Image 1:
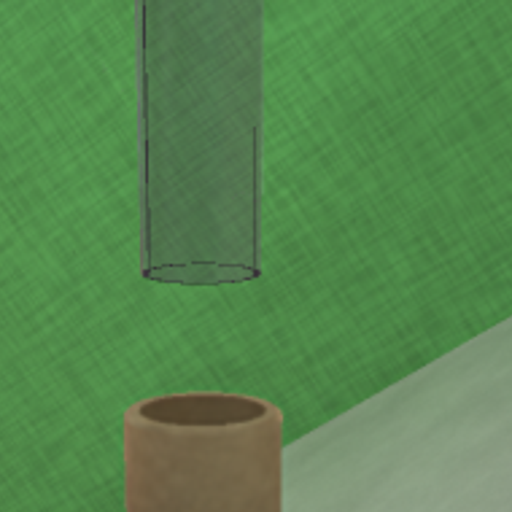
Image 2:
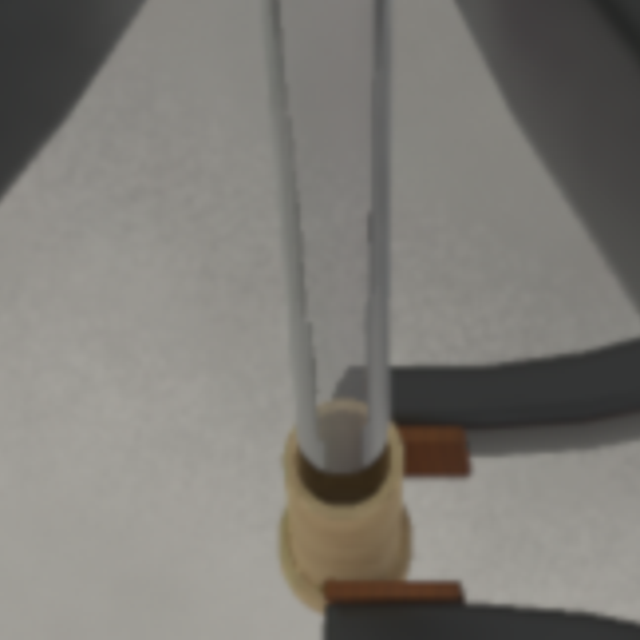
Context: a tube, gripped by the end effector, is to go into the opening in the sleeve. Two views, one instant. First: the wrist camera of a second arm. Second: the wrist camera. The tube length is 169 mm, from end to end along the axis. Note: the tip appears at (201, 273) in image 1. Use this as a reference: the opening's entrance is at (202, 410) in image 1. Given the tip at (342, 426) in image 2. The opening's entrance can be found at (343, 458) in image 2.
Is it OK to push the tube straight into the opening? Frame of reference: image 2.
Yes. It's lined up and straight, so push it straight in.
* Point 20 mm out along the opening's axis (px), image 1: (200, 162)
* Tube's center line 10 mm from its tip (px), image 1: (200, 145)
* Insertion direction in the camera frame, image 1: [0.00, 0.93, 0.37]
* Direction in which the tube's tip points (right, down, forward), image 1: [0.00, 0.93, 0.37]
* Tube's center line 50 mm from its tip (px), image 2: (335, 253)
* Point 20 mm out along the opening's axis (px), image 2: (341, 400)
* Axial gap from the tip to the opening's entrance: 1.13 cm
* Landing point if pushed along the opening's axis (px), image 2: (343, 458)
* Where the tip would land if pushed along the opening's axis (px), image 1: (202, 409)
